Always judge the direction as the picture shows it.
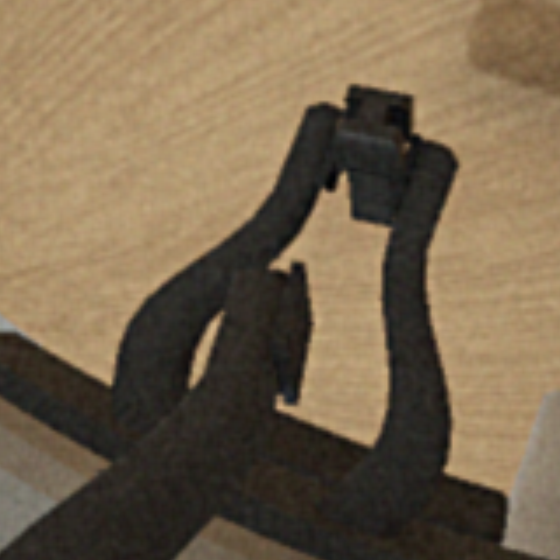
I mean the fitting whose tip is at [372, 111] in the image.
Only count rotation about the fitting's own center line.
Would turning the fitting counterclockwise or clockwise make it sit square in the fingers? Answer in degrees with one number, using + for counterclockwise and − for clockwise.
-9
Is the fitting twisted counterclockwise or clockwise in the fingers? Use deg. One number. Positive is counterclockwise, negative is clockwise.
+9
